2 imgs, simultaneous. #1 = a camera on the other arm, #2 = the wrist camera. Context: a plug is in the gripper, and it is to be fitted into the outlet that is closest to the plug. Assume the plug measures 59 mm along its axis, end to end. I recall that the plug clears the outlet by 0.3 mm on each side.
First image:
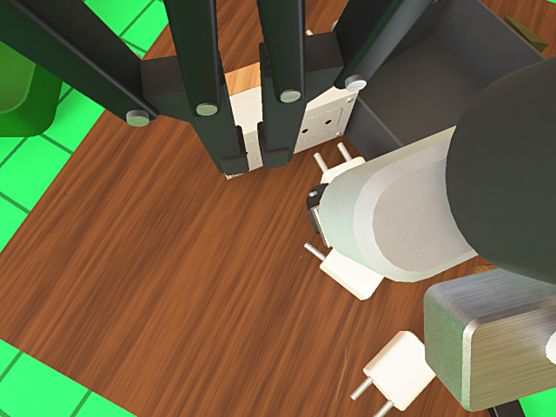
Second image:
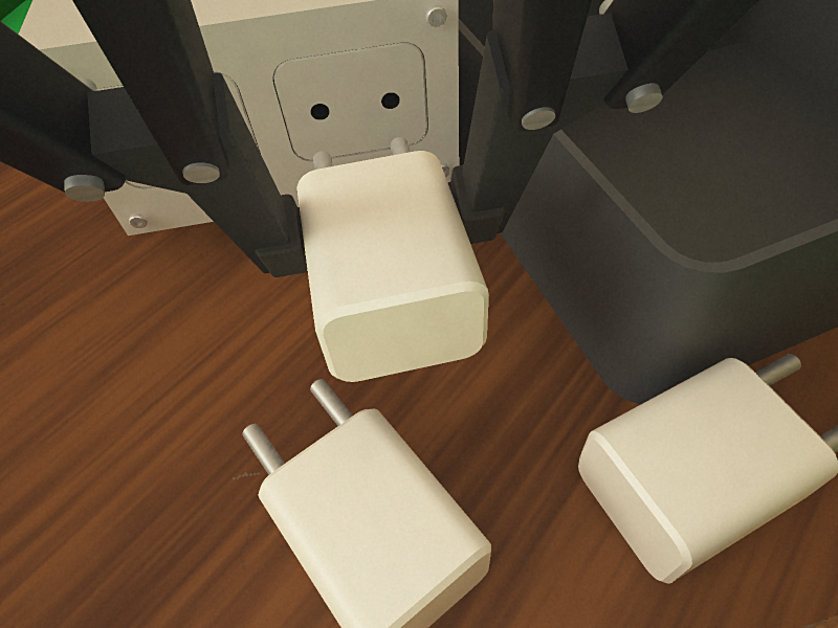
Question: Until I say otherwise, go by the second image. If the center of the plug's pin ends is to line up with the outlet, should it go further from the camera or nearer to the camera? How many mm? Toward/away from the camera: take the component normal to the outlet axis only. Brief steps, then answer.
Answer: The second image: leading end at (360, 150), outlet at (355, 106)
The first image: leading end at (327, 149), outlet at (316, 126)
Let g be the gap along the axis, d the offset away from the second image's camera, and s the offset to the right in the second image
s ≈ -0.8 mm
In the second image it looks 10.1 mm out along the axis: 0.55 g + 0.83 d = 10.1
In the first image it looks 17.8 mm out along the axis: 0.91 g + 0.4 d + 0.14 s = 17.8
Solving: g = 20.2 mm, d = -1.2 mm
Answer: 1.2 mm further

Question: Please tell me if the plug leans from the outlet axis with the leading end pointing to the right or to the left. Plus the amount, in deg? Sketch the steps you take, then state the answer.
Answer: Leading end at (360, 150)
50 mm back along its center line: (398, 304)
If it were straight, that would be at (391, 310)
The difference has a component of 8.6 px to the right
At about 5.14 px/mm, that's 8.6 / 5.14 = 1.7 mm
Its tail end leans asin(1.7 / 50) = 2° that way, so its leading end points to the left
Answer: 2° left

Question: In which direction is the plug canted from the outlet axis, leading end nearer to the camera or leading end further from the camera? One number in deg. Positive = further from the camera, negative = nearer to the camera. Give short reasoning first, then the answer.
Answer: Leading end at (360, 150)
50 mm back along its center line: (398, 304)
If it were straight, that would be at (391, 310)
The difference has a component of 3.9 px nearer to the camera
At about 3.13 px/mm, that's 3.9 / 3.13 = 1.2 mm
Its tail end leans asin(1.2 / 50) = 1° that way, so its leading end points further from the camera
Answer: 1
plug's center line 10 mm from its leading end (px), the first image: (334, 160)
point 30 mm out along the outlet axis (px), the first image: (334, 160)
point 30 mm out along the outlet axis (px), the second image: (369, 179)
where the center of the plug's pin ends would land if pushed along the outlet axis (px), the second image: (351, 102)
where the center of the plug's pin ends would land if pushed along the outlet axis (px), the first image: (315, 125)
